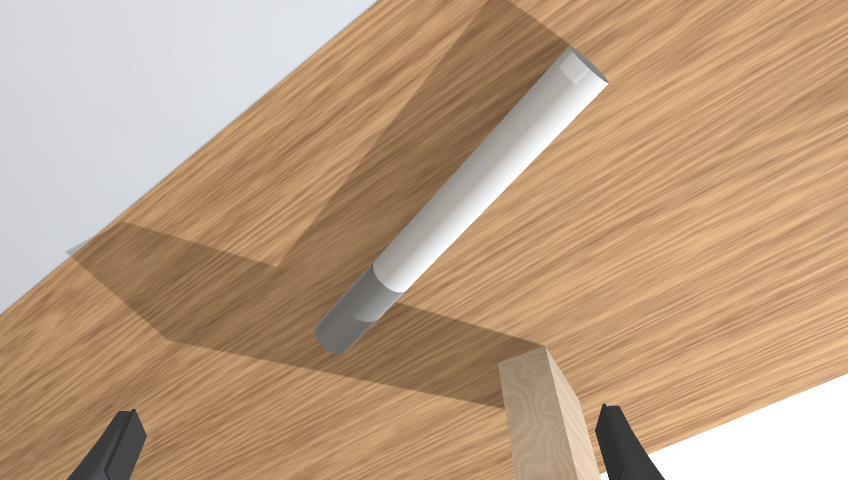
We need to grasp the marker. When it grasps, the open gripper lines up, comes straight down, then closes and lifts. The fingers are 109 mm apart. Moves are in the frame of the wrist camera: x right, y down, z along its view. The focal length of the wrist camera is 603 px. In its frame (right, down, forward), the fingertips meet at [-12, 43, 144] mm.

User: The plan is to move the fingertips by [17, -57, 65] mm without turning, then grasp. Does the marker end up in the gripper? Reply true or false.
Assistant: true
